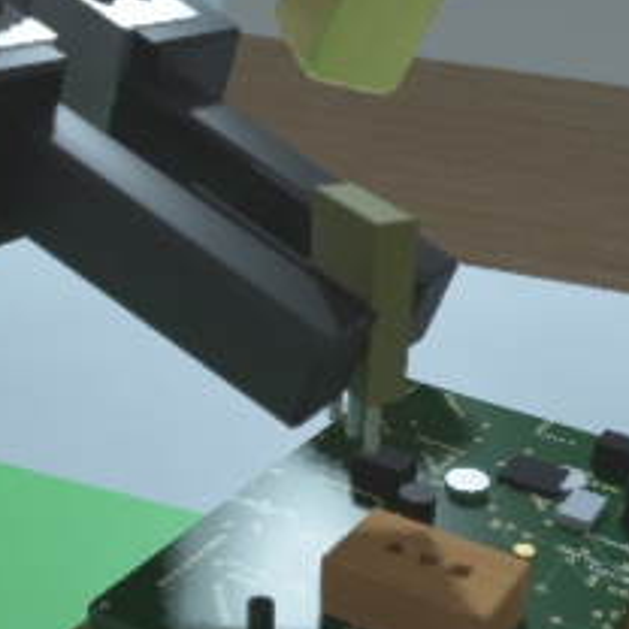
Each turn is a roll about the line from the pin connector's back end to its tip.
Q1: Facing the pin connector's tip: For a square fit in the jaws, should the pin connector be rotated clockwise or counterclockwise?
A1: Clockwise
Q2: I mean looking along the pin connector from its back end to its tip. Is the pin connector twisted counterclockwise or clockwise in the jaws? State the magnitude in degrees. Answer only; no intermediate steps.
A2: 29° clockwise
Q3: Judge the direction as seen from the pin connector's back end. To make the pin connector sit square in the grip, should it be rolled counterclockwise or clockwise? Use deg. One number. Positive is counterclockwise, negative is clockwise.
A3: 29
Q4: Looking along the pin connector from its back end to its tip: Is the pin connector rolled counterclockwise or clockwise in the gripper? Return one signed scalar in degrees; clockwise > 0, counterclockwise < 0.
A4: 29
